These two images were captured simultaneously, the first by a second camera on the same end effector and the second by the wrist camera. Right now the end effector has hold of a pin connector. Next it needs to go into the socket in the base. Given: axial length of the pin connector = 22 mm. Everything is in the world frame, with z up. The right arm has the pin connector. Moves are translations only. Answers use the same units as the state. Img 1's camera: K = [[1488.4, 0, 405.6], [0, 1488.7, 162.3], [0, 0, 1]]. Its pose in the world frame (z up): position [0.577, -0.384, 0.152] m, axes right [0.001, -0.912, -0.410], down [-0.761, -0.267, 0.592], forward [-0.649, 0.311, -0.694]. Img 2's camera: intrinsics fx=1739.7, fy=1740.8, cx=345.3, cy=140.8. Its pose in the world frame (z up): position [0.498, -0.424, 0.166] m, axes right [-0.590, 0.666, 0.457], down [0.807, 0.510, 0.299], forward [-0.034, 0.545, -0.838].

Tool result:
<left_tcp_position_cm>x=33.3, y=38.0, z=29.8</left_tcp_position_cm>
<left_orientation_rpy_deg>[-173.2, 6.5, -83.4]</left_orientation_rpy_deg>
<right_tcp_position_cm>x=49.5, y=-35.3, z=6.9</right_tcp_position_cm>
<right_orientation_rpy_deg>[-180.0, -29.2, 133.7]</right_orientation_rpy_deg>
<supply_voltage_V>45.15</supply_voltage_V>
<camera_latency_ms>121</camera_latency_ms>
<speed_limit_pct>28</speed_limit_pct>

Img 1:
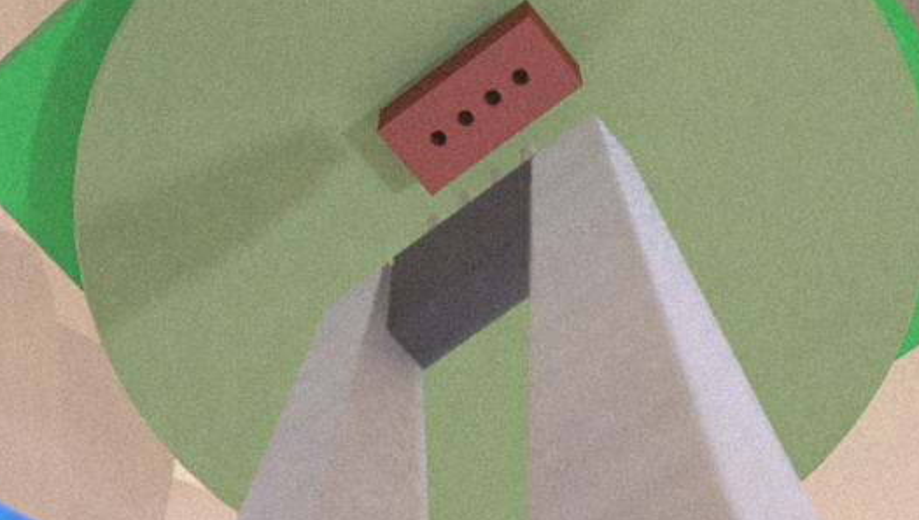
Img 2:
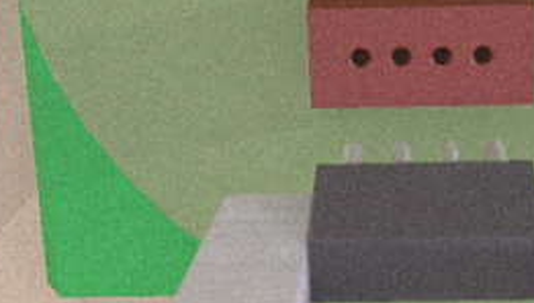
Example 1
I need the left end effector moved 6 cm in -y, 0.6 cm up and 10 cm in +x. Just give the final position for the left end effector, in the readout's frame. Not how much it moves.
x=43.3, y=32.0, z=30.4
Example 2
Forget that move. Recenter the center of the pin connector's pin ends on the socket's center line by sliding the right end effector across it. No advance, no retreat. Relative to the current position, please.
x=0.0, y=0.0, z=0.0
